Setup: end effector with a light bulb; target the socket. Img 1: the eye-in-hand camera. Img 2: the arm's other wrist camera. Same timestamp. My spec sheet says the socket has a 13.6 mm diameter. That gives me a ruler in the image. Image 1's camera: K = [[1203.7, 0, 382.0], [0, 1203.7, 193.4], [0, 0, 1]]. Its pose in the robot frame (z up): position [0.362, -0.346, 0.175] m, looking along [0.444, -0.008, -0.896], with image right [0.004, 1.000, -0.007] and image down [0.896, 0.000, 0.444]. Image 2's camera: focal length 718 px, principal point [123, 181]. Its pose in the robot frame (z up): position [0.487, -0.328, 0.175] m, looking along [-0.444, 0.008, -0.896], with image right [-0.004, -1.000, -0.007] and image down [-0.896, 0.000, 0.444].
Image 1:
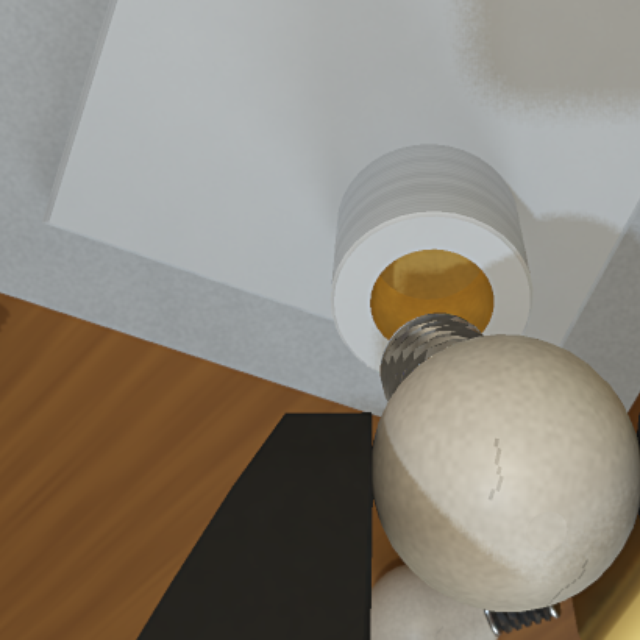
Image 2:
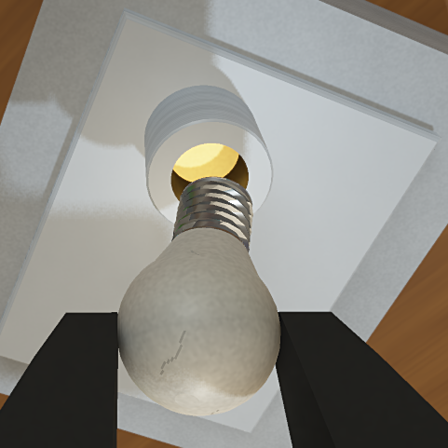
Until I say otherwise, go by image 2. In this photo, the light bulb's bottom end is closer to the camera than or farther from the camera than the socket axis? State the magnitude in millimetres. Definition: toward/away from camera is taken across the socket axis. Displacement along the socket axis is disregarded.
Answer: 1.0 mm closer
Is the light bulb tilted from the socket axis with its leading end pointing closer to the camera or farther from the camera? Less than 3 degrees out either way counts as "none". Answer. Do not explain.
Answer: Closer
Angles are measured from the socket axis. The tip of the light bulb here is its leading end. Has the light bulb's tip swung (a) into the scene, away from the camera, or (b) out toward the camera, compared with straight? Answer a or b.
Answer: b
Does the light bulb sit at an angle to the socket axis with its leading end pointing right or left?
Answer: Right
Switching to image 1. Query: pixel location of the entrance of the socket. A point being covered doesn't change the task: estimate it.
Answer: [432, 303]
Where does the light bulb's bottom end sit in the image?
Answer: [435, 366]
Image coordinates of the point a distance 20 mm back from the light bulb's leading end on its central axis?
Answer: [486, 443]
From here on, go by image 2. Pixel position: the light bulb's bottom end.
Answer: [216, 202]
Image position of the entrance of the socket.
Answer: [209, 179]
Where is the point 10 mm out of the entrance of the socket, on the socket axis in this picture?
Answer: [215, 206]
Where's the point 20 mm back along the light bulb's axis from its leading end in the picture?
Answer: [202, 298]
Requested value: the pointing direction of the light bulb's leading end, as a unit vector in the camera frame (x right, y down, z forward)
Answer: [0.19, -0.65, 0.73]
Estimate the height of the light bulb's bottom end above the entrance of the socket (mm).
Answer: 10.6
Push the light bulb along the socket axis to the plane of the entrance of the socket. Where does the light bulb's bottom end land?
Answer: [210, 173]
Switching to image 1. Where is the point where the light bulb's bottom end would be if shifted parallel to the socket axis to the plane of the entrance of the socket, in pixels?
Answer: [431, 311]
